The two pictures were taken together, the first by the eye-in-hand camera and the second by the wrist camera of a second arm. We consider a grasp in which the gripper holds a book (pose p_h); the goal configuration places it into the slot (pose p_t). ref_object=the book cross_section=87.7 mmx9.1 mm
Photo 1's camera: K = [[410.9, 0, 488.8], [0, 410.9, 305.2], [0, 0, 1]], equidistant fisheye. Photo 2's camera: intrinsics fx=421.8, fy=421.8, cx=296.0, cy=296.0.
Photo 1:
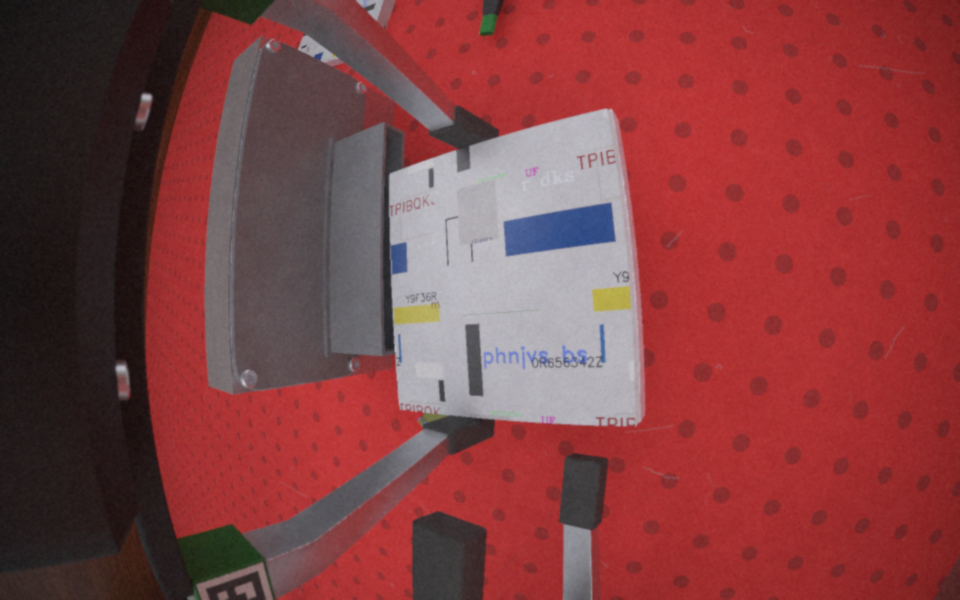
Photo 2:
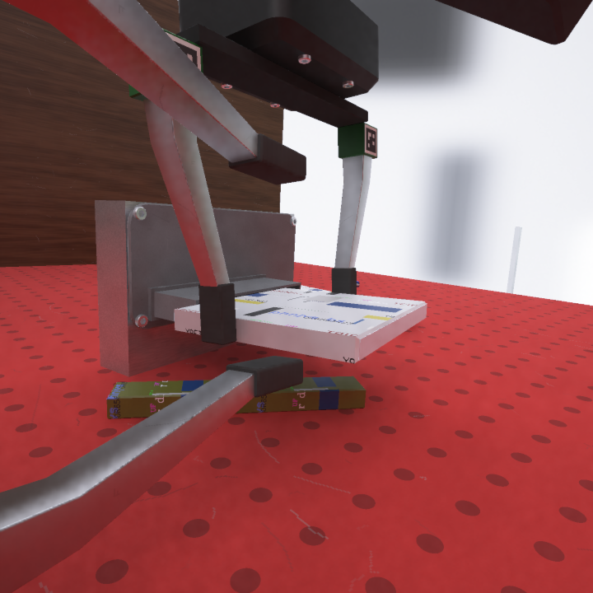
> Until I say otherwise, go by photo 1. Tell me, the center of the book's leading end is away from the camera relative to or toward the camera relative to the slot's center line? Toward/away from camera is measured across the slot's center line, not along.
toward
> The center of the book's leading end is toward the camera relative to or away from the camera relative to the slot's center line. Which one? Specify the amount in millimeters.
toward, 5 mm
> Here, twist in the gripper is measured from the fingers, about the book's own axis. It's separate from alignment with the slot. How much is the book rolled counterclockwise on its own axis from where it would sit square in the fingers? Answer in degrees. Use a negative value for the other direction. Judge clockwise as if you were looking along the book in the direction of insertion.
0
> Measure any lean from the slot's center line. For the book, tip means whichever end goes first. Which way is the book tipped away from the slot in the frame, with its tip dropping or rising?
dropping
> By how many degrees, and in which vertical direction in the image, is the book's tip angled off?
3° down
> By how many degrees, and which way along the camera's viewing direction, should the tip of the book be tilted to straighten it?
2° toward the camera
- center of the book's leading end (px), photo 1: (398, 289)
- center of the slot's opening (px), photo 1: (392, 234)
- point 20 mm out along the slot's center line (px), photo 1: (433, 227)
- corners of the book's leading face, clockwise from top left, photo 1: (389, 176), (402, 180), (412, 403), (399, 407)
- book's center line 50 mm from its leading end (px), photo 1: (519, 274)
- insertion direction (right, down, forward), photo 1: [-0.87, 0.03, 0.49]
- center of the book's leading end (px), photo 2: (237, 305)
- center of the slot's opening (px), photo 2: (256, 301)
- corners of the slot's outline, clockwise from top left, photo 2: (198, 303), (299, 285), (298, 300), (198, 323)
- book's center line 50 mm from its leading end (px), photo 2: (323, 316)
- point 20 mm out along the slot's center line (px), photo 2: (285, 306)
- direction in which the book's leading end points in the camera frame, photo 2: [-0.86, -0.09, 0.51]
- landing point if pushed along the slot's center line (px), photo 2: (230, 303)
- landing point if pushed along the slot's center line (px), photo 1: (389, 290)
